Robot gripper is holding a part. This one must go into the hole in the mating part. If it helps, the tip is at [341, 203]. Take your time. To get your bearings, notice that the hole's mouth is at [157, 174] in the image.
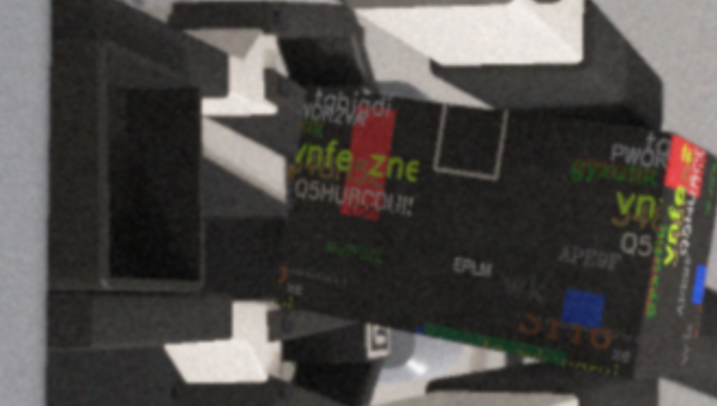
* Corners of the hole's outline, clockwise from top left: [106, 49], [198, 87], [200, 282], [109, 277]
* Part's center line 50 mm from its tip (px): [614, 250]
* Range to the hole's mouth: 19.0 cm
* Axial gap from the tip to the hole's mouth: 33.4 mm
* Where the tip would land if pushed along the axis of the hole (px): [139, 206]
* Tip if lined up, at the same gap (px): [353, 172]
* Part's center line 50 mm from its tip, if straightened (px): [641, 199]
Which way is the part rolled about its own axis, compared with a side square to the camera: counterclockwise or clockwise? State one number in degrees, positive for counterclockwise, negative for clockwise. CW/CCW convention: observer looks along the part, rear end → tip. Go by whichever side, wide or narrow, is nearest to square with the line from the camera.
0
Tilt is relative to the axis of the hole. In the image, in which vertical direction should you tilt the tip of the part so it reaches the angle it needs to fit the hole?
Down
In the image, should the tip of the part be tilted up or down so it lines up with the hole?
down
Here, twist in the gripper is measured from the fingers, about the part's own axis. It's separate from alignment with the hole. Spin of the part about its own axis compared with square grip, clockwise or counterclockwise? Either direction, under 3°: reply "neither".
neither
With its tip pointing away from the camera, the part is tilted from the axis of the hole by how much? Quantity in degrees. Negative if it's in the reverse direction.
+18
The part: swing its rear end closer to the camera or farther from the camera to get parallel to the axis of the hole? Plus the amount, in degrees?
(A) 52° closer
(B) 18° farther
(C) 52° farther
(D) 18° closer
B
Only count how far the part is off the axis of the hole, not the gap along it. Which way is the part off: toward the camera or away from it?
Toward the camera, 5.7 mm.
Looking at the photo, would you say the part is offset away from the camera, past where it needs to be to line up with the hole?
No
